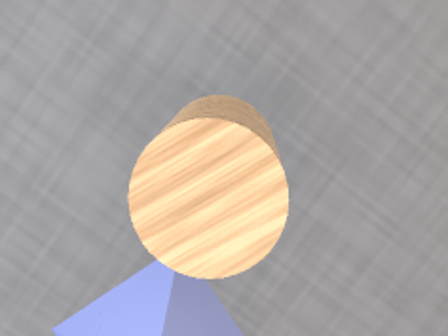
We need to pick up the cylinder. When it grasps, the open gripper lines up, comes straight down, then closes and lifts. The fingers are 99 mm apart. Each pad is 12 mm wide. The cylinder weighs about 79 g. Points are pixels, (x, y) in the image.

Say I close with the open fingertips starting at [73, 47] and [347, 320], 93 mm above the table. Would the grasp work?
Yes.
